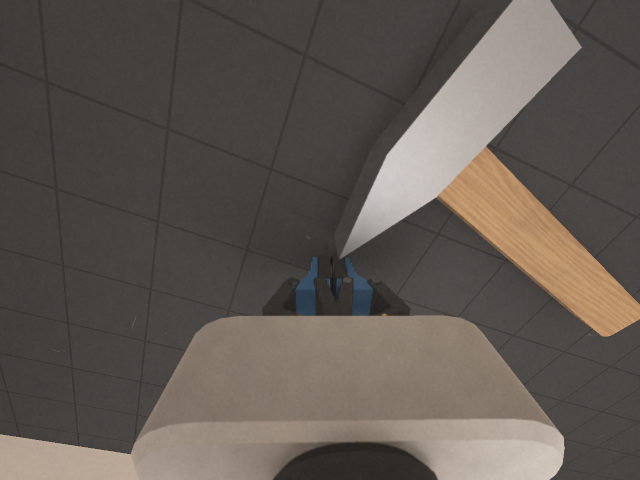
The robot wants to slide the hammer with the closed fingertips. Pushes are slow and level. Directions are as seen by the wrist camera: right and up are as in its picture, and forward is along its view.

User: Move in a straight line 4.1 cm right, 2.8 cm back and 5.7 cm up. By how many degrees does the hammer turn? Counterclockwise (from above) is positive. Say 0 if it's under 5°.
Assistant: -22
